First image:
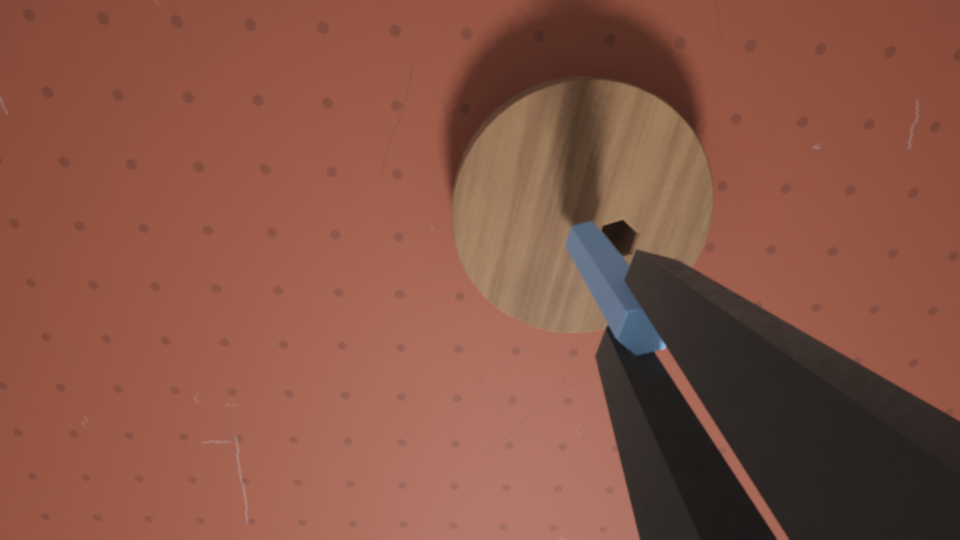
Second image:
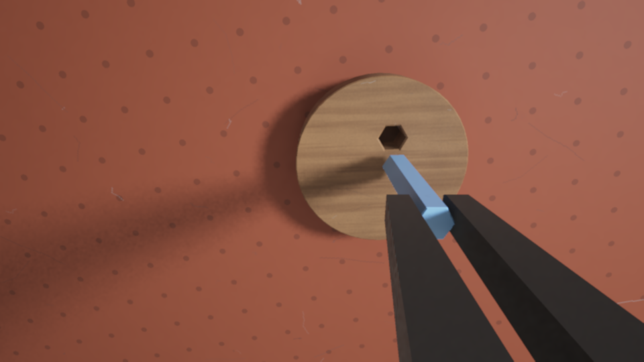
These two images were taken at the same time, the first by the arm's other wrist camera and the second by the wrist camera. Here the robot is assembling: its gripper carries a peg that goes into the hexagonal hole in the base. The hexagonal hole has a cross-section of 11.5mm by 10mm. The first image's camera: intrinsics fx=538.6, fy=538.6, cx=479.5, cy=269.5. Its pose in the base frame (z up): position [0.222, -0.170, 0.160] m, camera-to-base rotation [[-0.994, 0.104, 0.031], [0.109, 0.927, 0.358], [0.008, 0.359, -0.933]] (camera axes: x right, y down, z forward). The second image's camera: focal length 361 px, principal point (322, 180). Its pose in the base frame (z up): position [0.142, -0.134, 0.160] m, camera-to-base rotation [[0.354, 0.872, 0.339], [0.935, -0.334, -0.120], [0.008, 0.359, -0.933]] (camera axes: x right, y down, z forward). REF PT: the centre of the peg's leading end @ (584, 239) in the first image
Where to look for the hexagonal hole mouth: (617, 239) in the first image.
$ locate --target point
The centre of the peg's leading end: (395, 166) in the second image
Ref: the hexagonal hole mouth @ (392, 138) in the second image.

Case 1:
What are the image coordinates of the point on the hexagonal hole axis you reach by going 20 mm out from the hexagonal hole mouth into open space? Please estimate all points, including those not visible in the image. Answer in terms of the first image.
(637, 263)

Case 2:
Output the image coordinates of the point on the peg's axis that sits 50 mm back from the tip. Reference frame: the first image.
(641, 323)

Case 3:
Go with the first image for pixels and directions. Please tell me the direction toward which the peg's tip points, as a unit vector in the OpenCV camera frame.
[-0.03, -0.37, 0.93]

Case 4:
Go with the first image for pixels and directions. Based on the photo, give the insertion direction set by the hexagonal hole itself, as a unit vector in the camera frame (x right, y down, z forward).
[-0.01, -0.36, 0.93]

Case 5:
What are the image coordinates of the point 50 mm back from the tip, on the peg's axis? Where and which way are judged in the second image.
(432, 219)

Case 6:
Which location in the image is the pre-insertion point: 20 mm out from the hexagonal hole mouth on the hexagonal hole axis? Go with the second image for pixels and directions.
(402, 151)

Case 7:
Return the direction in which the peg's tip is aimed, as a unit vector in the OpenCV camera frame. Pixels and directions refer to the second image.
[-0.01, -0.34, 0.94]

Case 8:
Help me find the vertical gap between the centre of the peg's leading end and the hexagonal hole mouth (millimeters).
5.3 mm

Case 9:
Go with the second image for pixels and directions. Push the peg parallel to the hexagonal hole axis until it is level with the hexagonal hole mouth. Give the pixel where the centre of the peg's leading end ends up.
(393, 162)

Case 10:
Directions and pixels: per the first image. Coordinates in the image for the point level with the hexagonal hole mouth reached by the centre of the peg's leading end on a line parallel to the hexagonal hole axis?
(581, 234)

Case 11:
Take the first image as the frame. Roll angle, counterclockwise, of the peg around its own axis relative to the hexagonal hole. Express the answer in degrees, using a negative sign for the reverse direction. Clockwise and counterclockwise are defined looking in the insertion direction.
-2.3

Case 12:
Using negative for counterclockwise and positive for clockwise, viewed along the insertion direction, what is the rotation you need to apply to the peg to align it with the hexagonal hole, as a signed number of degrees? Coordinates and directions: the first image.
-2.3°

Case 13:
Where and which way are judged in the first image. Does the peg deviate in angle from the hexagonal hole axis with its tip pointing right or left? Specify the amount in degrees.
left, 1.4°

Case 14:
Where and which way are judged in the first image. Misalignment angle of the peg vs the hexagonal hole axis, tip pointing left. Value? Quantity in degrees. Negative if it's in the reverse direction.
1.4

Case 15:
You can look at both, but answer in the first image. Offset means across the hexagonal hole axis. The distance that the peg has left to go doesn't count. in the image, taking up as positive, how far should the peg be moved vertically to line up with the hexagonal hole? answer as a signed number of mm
-1.5 mm

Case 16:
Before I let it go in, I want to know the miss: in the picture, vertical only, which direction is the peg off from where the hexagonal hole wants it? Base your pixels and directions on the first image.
Up

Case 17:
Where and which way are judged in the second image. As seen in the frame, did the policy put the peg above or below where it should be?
Below

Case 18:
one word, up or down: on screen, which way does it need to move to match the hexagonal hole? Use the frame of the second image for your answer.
up
